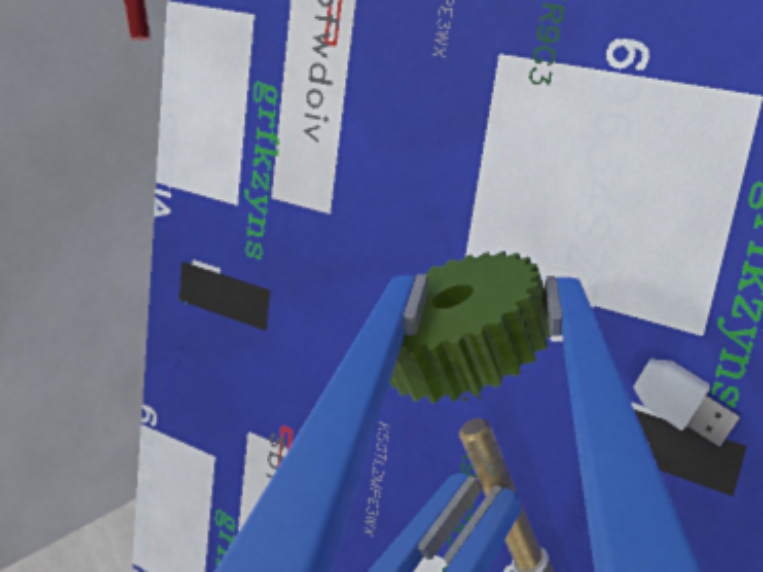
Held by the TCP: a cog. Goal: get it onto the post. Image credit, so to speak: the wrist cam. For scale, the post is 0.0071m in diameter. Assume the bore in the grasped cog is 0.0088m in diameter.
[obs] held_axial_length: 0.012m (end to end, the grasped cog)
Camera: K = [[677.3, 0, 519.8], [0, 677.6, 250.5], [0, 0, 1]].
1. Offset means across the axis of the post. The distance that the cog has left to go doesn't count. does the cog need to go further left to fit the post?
yes
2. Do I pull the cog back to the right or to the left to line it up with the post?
left
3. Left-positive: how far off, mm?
-6.2 mm
